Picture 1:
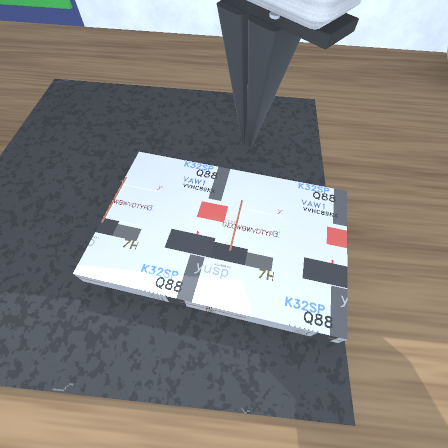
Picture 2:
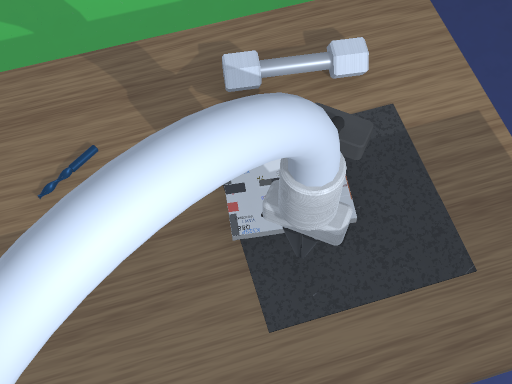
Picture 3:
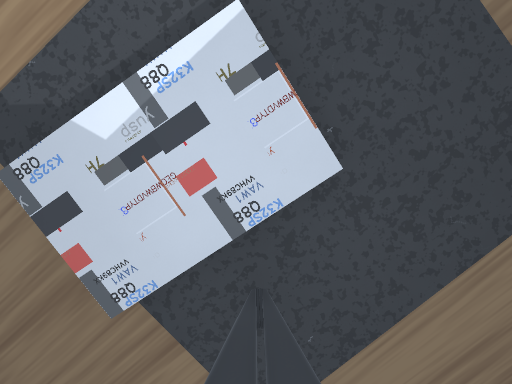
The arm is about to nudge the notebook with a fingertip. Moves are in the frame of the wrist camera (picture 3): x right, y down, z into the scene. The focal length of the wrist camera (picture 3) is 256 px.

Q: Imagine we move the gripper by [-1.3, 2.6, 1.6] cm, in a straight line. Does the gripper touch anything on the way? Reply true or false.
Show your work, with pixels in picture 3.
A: Path of the gripper's tip: [258, 291] to [238, 322]
Height above the table: 0.6 cm to -0.7 cm
After 1.6 cm, a finger hits the table at [250, 309].
Answer: true

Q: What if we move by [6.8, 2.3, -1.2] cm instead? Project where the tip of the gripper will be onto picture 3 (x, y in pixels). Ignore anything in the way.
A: [385, 342]

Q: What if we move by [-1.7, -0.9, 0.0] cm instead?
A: [229, 275]
